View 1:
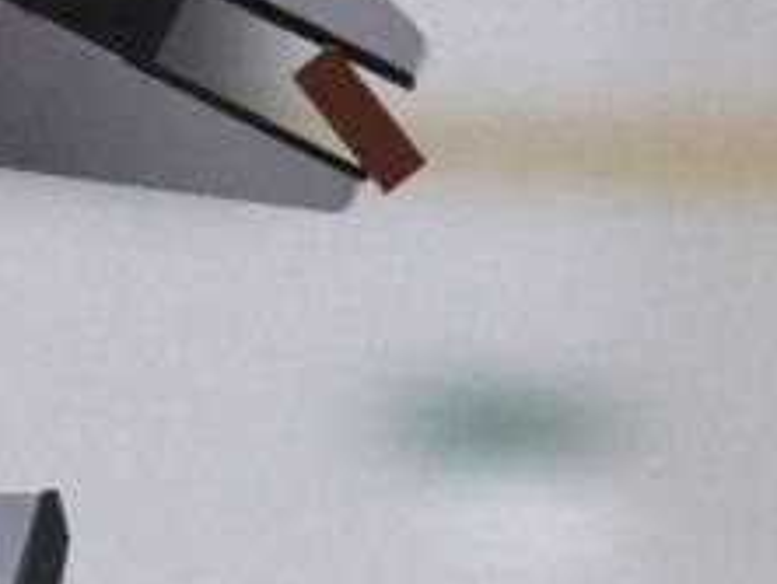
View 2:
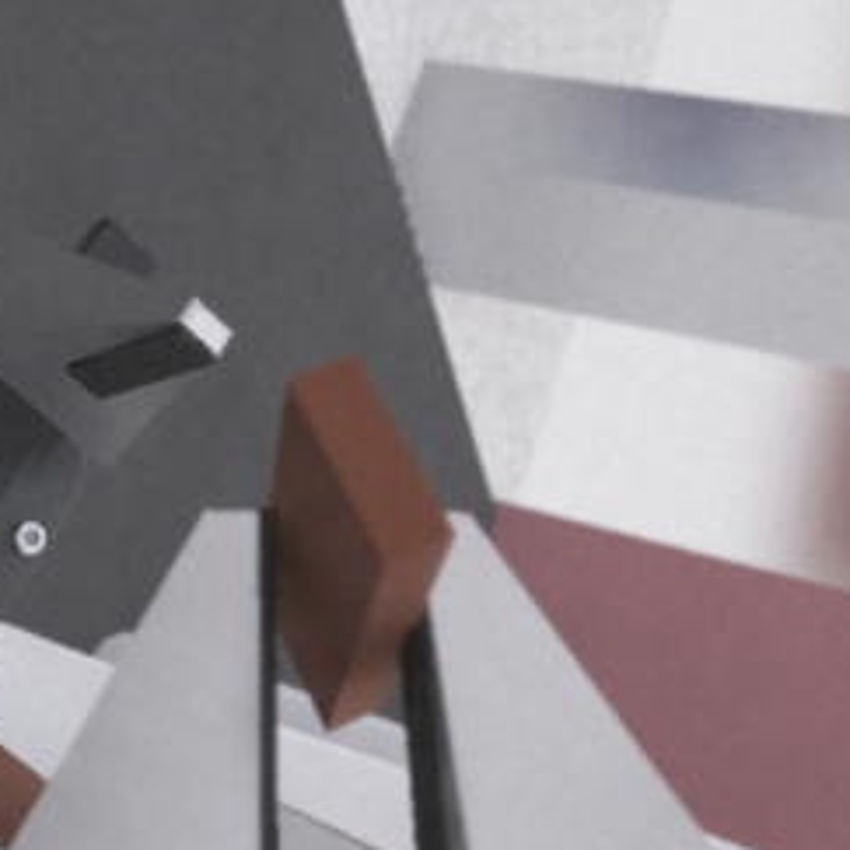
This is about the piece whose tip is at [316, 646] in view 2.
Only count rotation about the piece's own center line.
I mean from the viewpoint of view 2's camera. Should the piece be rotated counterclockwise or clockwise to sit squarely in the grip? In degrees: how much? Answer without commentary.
25 degrees clockwise
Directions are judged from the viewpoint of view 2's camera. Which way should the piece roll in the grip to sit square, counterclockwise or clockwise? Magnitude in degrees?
25 degrees clockwise
